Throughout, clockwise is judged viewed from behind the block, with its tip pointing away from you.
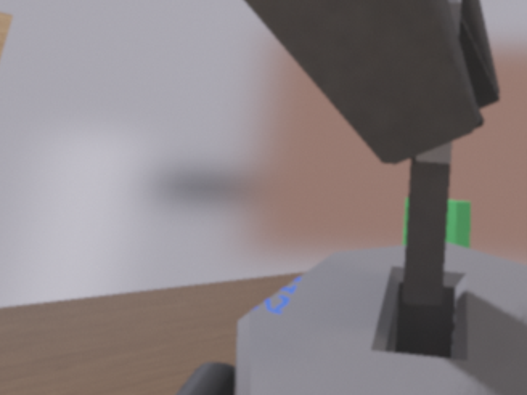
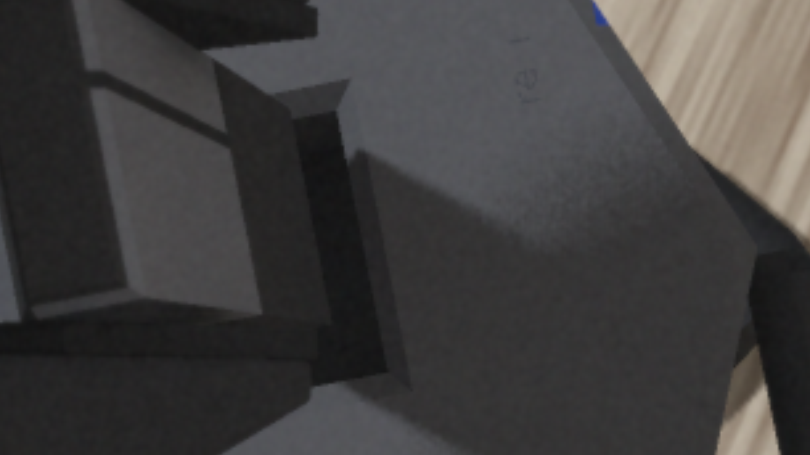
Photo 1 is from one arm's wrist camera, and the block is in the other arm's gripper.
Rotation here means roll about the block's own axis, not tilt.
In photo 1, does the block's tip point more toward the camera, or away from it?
away
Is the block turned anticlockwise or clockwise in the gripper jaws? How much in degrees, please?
anticlockwise, 11 deg
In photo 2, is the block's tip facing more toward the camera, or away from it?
away
